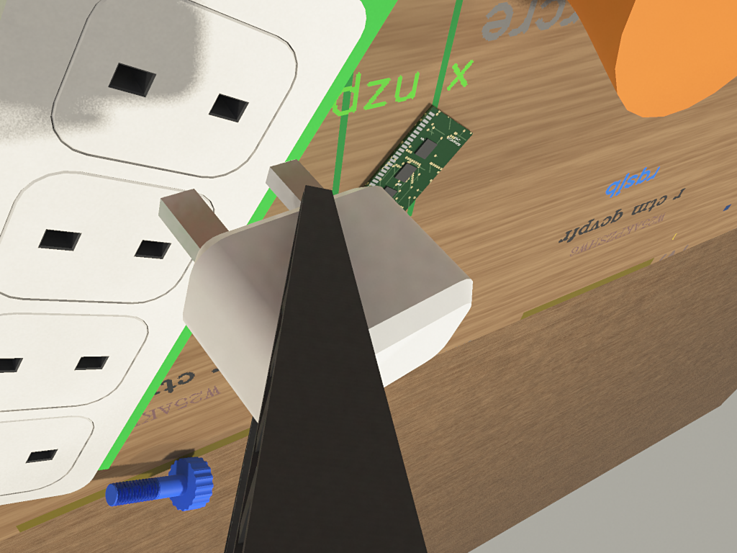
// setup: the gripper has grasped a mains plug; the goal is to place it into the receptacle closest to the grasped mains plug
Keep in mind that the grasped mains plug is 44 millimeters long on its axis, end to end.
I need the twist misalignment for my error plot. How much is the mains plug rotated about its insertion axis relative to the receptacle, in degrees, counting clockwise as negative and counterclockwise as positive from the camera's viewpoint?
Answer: 20.6°
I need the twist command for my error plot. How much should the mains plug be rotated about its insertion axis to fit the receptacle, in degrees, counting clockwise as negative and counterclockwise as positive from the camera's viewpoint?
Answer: -20.6°
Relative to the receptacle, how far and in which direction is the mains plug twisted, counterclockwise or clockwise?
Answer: It's twisted 20.6° counterclockwise.
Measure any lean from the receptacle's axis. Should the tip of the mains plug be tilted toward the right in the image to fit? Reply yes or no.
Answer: yes
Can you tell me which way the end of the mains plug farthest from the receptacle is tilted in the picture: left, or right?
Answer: Right
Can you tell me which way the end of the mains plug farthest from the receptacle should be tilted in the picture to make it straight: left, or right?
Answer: Left
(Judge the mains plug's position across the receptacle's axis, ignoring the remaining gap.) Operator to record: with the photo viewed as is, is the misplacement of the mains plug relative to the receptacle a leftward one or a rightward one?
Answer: Leftward
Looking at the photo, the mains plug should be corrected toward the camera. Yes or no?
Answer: No
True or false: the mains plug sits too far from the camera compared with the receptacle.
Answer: False
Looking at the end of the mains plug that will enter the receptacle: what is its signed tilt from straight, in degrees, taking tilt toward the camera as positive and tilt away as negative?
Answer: 9.8°
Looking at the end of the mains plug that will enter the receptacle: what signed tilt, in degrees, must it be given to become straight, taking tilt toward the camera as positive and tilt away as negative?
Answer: -9.8°
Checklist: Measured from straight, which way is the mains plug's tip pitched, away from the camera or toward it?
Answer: The tip is pitched 9.8° toward the camera.
